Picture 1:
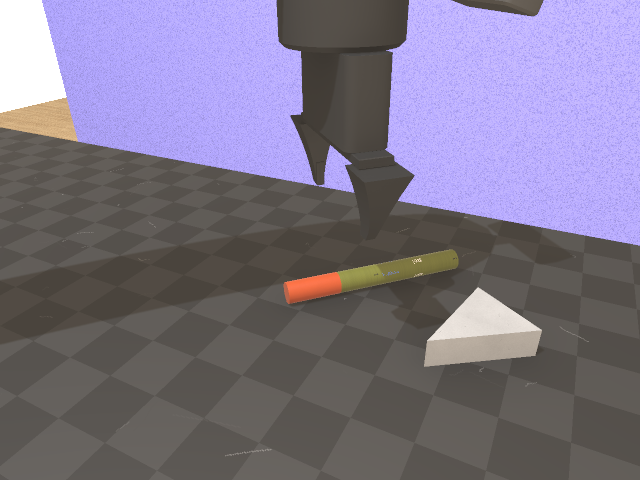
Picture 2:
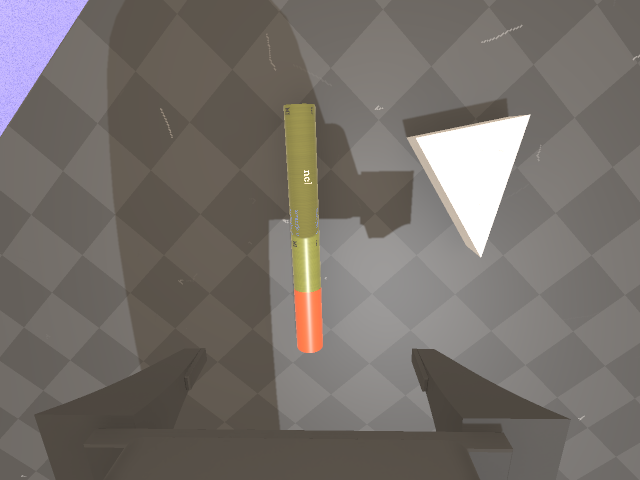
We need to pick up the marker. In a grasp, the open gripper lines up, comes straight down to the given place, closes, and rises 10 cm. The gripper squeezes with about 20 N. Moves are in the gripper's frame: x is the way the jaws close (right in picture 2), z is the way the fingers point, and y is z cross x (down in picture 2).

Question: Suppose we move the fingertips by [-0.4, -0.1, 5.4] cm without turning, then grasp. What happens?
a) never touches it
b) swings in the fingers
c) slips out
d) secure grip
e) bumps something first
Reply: a
